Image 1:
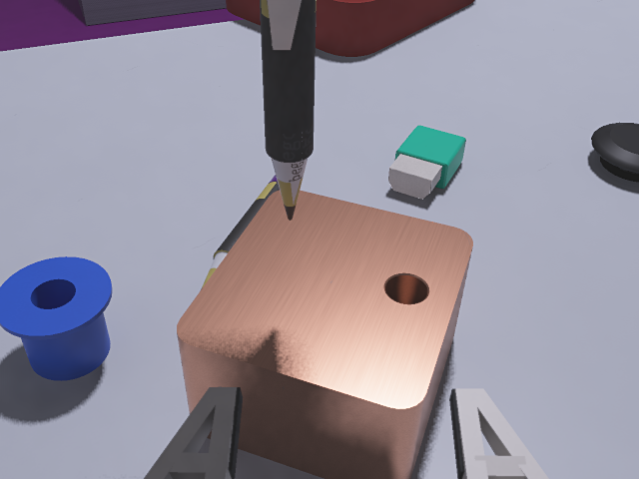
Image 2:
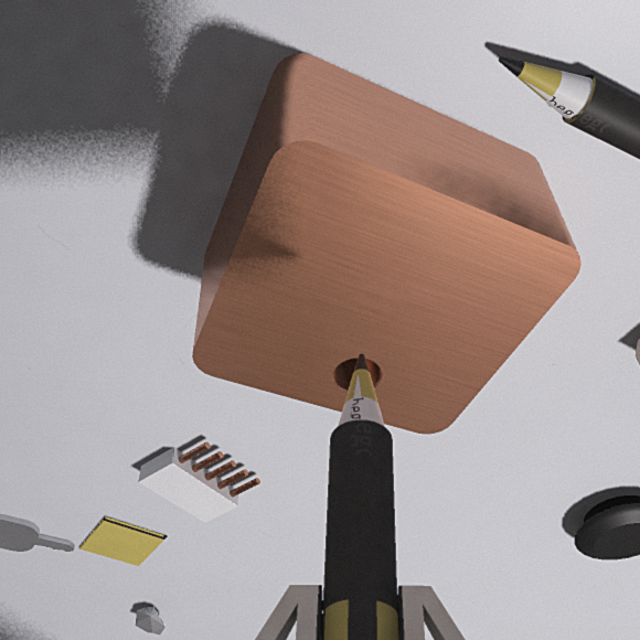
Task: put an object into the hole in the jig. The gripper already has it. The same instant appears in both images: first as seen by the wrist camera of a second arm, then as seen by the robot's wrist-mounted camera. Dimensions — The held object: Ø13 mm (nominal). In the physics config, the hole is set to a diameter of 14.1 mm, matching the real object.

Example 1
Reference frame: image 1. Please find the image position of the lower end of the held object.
[290, 218]

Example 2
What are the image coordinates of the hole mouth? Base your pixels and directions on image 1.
[406, 288]

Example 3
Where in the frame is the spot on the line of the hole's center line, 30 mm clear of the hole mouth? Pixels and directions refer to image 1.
[416, 216]

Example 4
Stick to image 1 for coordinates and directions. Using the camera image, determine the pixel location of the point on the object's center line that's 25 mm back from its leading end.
[289, 150]

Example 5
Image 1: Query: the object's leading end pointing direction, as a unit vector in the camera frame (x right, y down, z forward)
[-0.02, 0.72, 0.69]

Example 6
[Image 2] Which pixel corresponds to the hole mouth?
[357, 376]

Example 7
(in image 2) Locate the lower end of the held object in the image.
[361, 355]

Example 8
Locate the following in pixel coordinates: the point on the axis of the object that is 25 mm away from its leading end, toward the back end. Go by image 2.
[361, 437]

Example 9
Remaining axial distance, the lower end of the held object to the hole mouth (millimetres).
31.9 mm

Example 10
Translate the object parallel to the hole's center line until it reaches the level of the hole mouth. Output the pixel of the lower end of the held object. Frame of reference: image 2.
[353, 271]

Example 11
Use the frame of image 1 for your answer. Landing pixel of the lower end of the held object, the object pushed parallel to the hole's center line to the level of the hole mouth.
[290, 296]

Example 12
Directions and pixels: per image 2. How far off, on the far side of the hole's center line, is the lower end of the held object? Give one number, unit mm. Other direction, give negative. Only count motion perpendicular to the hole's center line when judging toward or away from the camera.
-38.4

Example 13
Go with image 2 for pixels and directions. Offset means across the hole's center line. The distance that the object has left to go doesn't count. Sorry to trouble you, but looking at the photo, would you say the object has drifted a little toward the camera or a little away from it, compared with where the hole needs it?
toward

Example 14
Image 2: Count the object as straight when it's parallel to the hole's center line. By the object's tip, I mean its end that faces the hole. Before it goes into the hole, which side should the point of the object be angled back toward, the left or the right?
It should be angled back toward the left.
